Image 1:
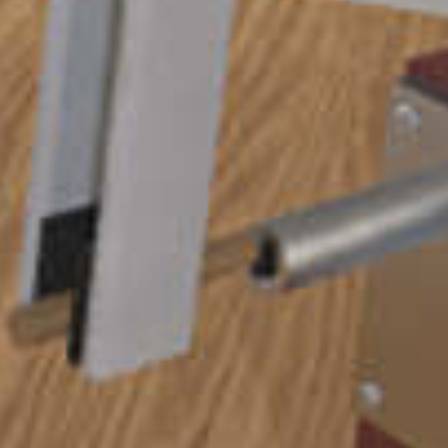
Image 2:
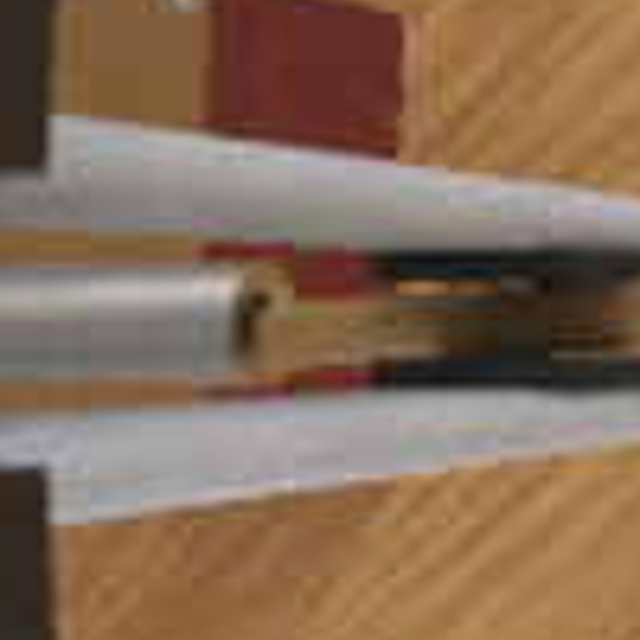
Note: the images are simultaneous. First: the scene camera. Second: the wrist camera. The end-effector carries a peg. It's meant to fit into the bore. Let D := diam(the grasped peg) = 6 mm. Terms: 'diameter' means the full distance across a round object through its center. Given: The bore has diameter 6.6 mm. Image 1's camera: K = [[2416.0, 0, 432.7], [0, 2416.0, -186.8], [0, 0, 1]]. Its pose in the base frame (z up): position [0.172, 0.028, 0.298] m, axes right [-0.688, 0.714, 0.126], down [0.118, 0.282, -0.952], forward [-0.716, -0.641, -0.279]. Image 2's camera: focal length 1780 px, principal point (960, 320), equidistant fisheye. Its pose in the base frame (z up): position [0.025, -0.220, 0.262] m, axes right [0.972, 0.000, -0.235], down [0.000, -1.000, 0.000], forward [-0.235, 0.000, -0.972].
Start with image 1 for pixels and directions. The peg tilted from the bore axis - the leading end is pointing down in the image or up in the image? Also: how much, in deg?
Up, 1.3°
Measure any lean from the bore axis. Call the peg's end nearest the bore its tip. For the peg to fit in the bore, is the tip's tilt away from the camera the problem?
Yes
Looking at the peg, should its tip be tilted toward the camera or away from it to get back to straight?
toward
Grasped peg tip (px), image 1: (245, 247)
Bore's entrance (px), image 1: (261, 261)
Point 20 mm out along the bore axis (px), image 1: (165, 294)
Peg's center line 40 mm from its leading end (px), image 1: (53, 317)
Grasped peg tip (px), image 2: (272, 336)
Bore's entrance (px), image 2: (266, 324)
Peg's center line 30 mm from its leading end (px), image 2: (546, 319)
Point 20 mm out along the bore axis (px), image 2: (439, 325)
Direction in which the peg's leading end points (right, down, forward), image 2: [-0.97, 0.05, 0.24]
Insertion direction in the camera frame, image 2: [-0.97, 0.00, 0.23]
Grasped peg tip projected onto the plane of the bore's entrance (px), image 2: (249, 336)
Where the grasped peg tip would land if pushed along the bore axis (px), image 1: (258, 243)
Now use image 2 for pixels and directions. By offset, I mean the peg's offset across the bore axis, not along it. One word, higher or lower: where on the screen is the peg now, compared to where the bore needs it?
lower
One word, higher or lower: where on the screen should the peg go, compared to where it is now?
higher
